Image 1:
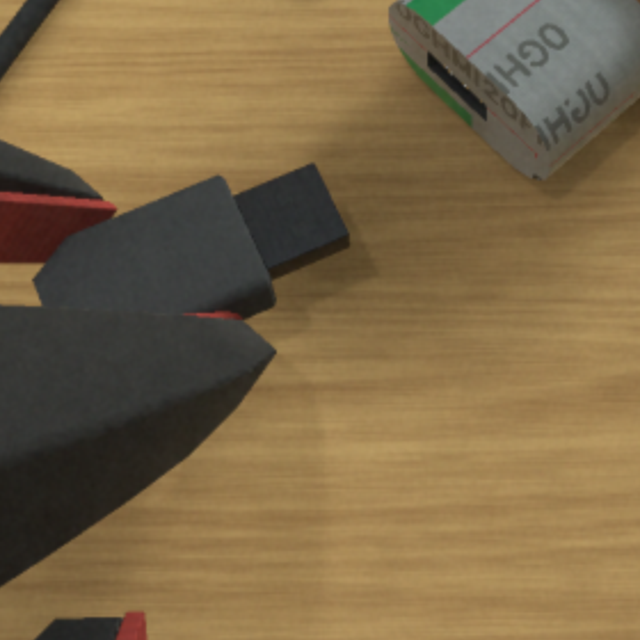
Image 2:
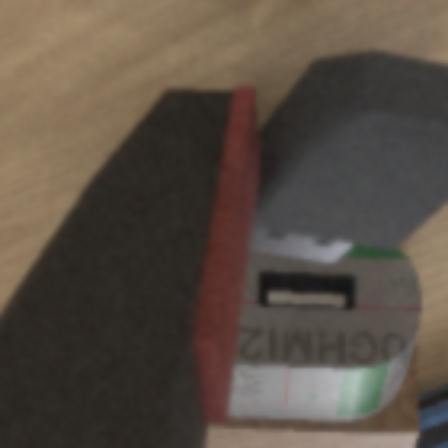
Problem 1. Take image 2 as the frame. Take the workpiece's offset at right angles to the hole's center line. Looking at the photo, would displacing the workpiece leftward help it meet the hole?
No

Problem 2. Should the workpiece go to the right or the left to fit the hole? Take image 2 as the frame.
It should go to the right.

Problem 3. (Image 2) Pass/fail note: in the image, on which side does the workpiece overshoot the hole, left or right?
Left

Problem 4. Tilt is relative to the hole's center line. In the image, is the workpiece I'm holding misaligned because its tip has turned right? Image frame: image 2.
No

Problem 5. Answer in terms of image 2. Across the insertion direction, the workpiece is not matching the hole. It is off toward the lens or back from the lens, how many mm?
Toward the lens, 4.3 mm.

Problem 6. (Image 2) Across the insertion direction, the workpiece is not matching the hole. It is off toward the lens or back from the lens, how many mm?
Toward the lens, 4.3 mm.
